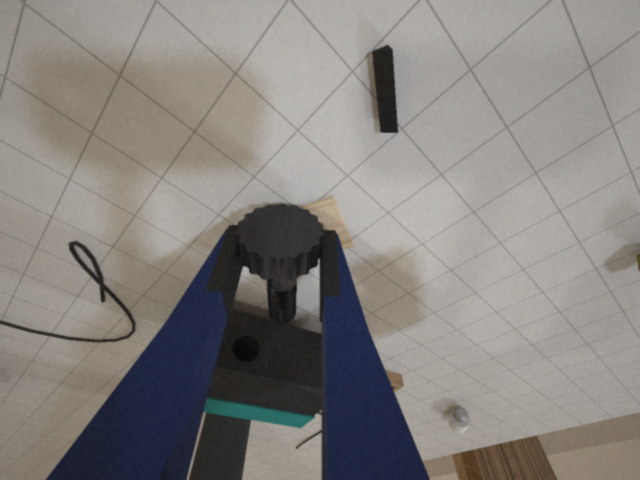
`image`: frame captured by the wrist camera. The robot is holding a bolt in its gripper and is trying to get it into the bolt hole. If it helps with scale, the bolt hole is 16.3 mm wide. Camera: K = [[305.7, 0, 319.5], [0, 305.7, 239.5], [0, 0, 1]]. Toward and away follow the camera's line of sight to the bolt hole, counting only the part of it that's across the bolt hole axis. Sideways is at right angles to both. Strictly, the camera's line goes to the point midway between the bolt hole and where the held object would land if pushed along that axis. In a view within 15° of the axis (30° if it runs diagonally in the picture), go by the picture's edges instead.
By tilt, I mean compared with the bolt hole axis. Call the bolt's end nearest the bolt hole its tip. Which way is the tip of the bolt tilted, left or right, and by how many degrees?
Right, 21 degrees
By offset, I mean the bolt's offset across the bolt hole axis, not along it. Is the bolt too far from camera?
Yes
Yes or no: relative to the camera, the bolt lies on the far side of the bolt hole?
Yes
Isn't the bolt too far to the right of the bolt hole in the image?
Yes
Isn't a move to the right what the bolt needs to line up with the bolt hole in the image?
No
